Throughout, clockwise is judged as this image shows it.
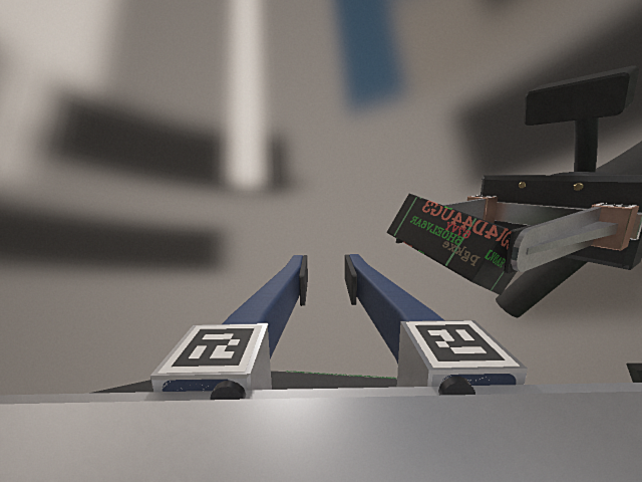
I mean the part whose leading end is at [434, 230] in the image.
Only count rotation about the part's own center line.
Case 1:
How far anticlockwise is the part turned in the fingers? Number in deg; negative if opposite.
-12
